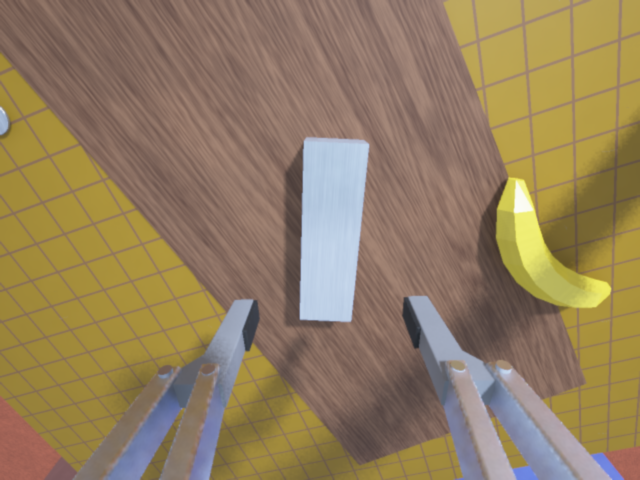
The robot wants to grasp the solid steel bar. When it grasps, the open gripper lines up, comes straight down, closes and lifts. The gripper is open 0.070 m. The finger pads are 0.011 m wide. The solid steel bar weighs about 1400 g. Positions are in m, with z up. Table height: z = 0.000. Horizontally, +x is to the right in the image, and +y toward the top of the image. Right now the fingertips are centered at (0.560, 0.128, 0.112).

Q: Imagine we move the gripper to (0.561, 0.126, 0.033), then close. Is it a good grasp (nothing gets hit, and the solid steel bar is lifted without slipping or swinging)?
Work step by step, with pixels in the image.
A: Open fingertips: (282, 246) and (379, 244)
Their height above the table: 0.033 m
Way in: clear.
Between the pads: nothing. They close 0.003 m short of it.
Answer: No
